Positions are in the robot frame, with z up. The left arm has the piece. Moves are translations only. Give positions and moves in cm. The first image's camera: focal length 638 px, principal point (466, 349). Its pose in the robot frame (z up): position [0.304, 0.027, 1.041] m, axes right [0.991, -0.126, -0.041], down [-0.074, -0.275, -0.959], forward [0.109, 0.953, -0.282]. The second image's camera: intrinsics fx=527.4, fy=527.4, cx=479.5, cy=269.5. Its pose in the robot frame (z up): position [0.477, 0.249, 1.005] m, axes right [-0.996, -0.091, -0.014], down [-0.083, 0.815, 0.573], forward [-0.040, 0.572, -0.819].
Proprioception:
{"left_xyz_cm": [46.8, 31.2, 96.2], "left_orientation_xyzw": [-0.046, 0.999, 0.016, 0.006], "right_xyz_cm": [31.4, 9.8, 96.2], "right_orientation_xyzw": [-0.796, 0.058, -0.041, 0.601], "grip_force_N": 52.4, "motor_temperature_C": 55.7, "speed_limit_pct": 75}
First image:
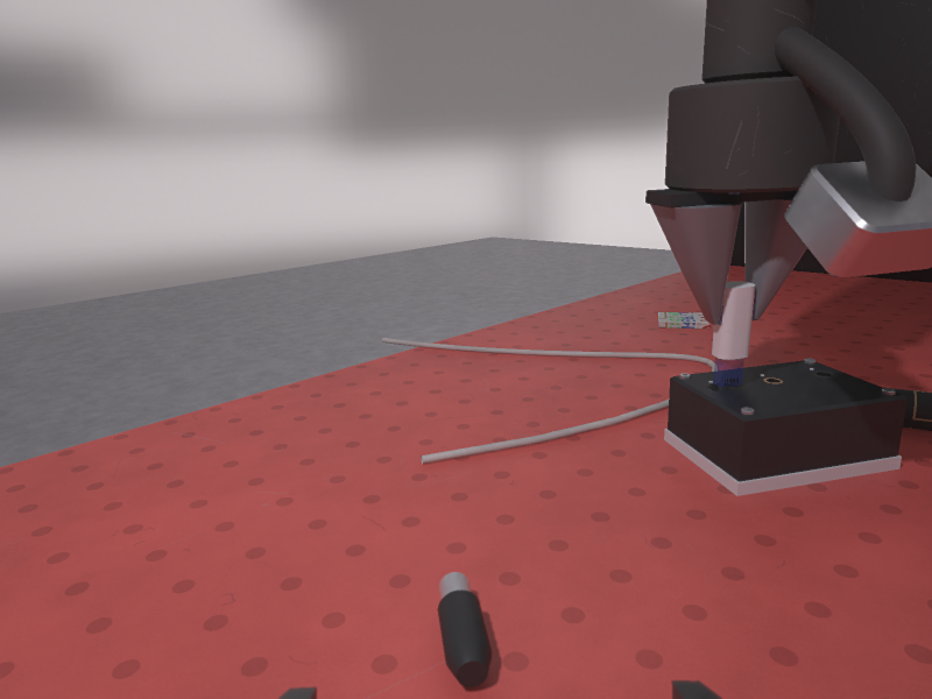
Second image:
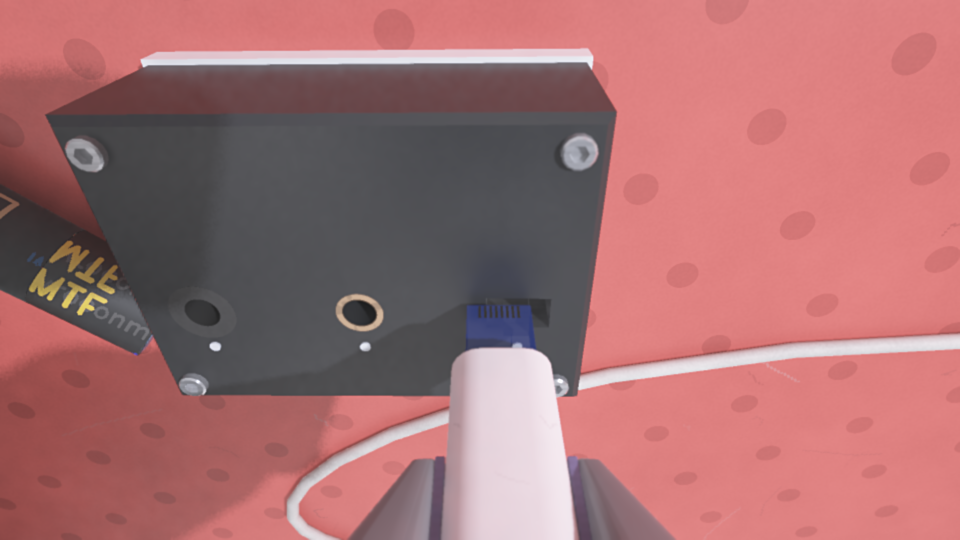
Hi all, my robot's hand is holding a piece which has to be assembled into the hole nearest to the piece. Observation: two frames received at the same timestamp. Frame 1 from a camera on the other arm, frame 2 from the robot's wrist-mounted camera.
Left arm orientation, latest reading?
[-0.046, 0.999, 0.016, 0.006]

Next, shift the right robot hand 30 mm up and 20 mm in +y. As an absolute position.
[31.4, 11.8, 99.2]
